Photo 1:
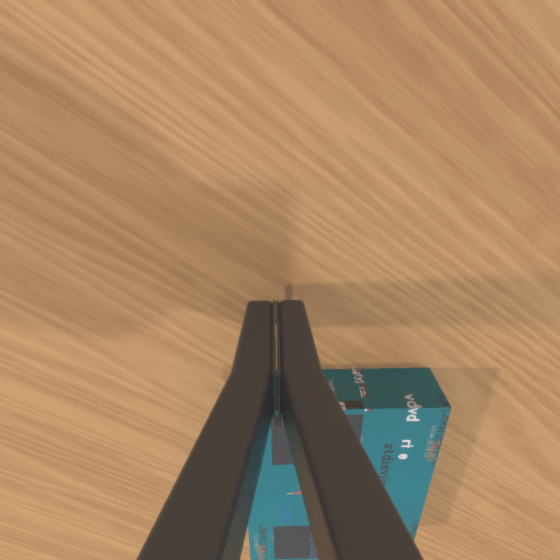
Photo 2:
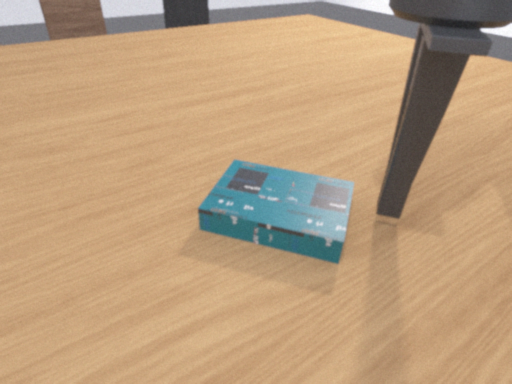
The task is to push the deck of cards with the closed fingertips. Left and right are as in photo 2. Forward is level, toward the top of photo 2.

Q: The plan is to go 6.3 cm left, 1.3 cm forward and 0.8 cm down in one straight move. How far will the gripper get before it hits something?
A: About 1.9 cm
